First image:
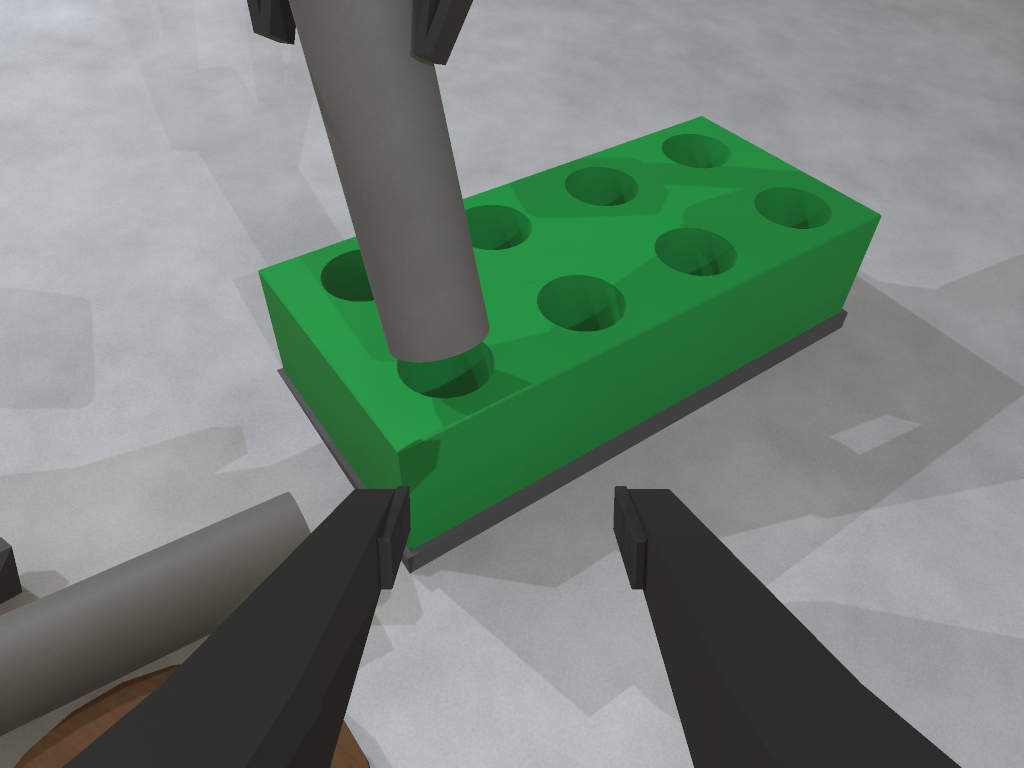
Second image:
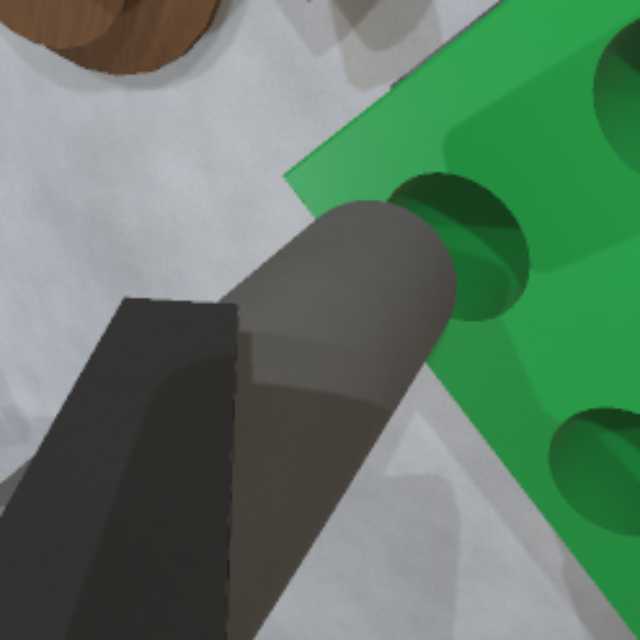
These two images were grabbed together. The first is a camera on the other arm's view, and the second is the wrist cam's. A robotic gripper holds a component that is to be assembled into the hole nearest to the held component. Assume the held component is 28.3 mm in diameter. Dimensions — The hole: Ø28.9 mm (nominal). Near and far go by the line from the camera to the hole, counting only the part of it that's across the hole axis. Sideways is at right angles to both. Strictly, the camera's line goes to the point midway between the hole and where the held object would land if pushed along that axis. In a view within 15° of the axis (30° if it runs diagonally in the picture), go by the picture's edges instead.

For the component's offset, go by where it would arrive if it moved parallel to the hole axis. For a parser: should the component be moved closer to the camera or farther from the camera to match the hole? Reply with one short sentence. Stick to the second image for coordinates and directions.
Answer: It should be moved closer to the camera.
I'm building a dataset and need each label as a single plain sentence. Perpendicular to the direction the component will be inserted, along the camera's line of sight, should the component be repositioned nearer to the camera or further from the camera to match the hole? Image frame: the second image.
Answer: It should be repositioned nearer to the camera.
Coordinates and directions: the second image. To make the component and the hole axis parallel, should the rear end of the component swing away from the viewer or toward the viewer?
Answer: Away
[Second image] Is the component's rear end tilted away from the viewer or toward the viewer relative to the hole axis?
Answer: Toward
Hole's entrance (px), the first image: (445, 363)
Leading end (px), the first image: (439, 337)
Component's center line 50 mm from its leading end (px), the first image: (393, 154)
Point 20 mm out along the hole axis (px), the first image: (443, 310)
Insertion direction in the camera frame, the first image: [-0.02, 0.70, 0.71]
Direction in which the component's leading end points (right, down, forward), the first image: [0.17, 0.86, 0.48]
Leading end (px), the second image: (373, 282)
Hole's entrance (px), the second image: (453, 248)
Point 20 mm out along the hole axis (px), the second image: (399, 303)
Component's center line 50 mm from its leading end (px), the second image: (275, 396)
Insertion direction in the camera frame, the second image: [0.51, -0.44, 0.73]
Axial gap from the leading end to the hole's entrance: 16.3 mm
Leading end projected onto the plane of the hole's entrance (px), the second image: (418, 240)
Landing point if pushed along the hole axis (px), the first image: (441, 379)
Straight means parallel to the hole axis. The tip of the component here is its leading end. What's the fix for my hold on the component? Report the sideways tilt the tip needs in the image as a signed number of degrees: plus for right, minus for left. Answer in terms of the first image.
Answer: -9.8°
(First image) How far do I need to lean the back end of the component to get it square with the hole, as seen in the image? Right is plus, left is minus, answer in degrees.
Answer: 9.8°
